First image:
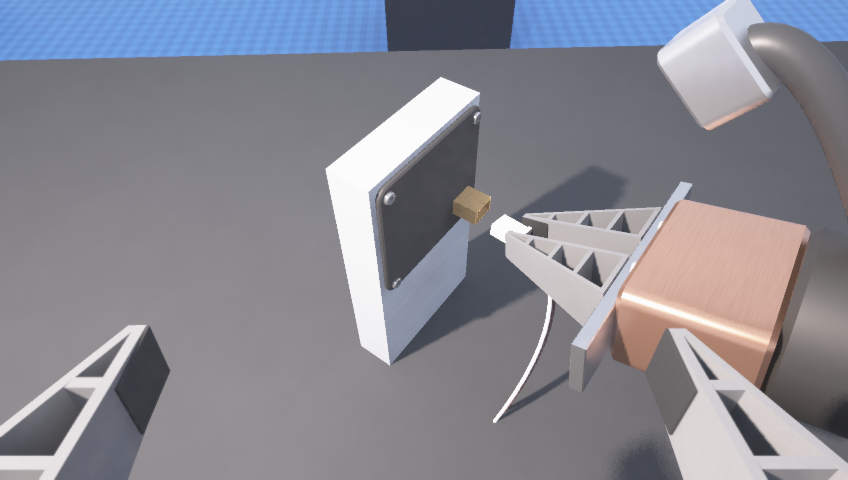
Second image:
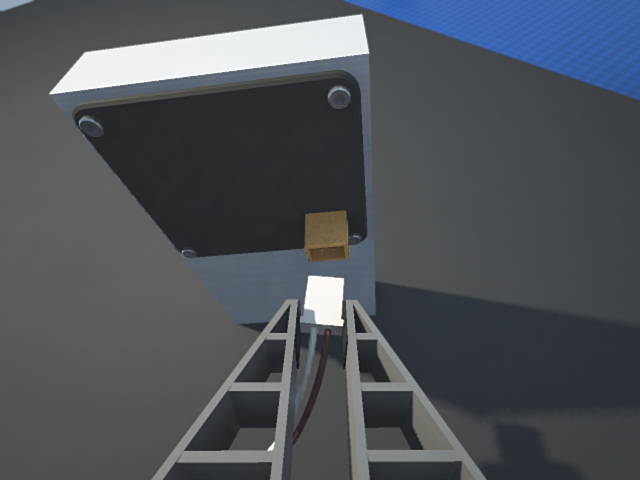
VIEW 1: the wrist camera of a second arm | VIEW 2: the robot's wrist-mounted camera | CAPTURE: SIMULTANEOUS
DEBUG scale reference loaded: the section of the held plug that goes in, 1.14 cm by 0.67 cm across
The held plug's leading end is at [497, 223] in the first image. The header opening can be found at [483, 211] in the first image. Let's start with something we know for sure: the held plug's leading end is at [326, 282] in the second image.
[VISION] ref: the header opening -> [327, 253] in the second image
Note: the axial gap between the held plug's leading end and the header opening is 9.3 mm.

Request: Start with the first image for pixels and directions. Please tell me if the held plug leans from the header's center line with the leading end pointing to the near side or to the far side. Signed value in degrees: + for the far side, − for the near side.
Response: 5

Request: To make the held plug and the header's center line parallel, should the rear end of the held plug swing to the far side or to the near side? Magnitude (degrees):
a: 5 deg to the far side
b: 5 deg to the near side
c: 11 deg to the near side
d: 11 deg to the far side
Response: a

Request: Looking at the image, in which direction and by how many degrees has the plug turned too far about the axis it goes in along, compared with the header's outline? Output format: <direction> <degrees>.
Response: clockwise 8

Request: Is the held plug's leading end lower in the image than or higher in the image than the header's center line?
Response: Lower

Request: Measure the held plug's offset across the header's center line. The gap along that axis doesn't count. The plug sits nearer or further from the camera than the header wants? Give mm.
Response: Further, 1.8 mm.

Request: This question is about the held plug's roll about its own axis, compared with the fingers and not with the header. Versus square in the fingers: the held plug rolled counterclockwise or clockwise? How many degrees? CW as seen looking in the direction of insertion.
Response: 0 deg

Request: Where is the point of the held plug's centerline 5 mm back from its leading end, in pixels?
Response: [504, 228]

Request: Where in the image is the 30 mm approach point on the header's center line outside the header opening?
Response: [533, 236]

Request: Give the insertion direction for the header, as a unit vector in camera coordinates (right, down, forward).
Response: [-0.81, -0.44, 0.39]

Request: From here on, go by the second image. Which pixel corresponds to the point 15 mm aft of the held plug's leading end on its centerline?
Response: [321, 323]

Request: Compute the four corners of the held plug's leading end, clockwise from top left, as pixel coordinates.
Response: [308, 275], [343, 278], [342, 288], [309, 285]

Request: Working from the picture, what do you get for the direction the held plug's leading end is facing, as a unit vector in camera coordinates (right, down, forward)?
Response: [0.08, -0.79, 0.61]

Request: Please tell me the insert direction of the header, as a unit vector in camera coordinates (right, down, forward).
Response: [-0.02, -0.80, 0.60]

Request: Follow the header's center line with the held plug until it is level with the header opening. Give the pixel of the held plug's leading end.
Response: [325, 258]

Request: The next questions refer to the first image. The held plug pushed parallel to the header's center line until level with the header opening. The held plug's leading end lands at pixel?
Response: [482, 216]

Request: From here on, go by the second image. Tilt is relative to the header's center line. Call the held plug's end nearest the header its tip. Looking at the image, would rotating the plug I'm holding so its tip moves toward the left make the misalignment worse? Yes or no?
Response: No

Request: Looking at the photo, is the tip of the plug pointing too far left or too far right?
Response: It's pointing too far right.
